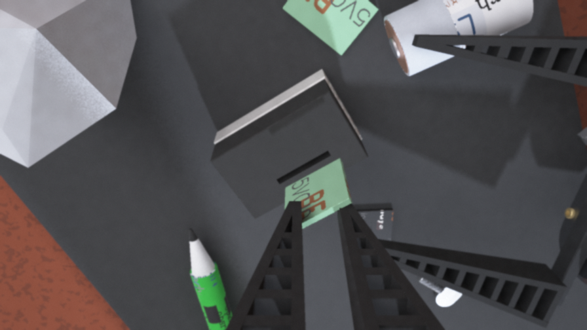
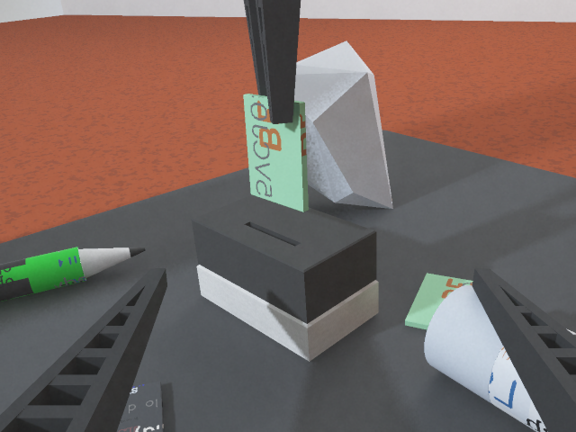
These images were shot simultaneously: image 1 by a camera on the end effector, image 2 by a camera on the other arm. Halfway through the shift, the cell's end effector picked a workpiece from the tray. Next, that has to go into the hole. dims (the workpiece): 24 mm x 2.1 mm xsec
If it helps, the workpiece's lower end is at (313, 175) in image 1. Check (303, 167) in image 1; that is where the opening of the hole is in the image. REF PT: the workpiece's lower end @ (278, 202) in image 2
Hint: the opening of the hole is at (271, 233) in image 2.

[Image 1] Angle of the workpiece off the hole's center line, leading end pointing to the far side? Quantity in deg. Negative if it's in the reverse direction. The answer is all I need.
2
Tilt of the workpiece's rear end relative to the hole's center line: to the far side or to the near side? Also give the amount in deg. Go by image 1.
Near side, 2 degrees
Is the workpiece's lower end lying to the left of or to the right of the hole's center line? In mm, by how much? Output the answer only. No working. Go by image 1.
Right, 3.5 mm
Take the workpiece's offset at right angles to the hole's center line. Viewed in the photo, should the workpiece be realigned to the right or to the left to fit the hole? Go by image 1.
Left
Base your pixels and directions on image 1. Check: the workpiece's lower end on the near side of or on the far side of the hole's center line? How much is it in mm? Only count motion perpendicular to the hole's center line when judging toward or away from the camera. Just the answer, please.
Near side, 2.1 mm
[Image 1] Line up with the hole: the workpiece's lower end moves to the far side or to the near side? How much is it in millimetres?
Far side, 2.1 mm
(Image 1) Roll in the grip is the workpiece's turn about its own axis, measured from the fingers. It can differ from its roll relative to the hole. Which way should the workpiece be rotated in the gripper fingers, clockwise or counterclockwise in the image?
Clockwise
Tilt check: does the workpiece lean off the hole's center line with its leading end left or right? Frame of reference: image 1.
Right
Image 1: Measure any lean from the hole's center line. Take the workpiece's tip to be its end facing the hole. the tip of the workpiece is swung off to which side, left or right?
right
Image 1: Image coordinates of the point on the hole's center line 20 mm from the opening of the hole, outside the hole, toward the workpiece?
(306, 191)
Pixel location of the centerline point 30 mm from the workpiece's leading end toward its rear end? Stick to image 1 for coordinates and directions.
(317, 214)
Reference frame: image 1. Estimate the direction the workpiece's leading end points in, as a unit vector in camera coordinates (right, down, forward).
[0.00, -0.40, 0.92]
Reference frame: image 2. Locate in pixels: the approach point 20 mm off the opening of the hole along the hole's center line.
(266, 175)
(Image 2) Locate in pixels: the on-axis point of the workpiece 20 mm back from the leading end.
(274, 138)
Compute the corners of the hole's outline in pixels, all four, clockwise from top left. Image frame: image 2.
(244, 224), (250, 221), (301, 243), (295, 246)
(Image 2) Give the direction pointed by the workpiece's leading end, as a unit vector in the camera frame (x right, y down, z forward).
[0.04, 0.92, 0.38]
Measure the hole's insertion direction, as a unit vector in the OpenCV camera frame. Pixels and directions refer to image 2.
[0.07, 0.90, 0.43]
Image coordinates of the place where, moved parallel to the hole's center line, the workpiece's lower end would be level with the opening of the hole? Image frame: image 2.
(281, 236)
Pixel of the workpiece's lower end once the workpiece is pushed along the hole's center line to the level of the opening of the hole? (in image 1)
(311, 161)
